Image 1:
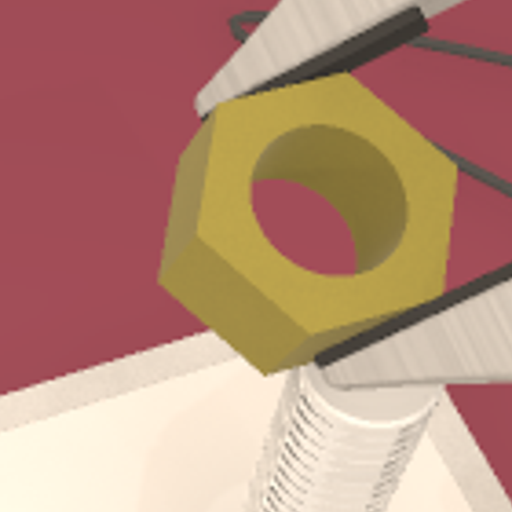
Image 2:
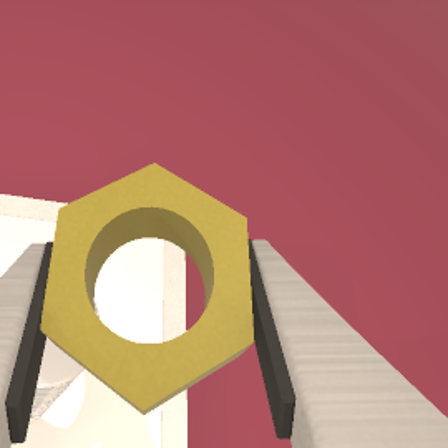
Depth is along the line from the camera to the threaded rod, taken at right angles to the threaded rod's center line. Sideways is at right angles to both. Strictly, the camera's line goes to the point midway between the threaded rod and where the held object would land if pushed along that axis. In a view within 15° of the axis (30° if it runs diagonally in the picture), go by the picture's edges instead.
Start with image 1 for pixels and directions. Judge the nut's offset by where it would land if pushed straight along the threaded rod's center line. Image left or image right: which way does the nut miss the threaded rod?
Image left
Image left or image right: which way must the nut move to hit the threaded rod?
Image right
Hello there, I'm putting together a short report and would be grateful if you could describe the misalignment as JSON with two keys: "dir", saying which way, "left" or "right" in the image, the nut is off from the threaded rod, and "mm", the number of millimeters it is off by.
{"dir": "left", "mm": 15.8}
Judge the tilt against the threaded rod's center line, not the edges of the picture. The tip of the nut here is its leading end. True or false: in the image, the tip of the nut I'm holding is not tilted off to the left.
False
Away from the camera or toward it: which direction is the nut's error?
Away from the camera.
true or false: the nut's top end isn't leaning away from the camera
true
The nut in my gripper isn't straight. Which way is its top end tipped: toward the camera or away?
Toward the camera.
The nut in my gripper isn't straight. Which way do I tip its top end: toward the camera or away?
Away from the camera.
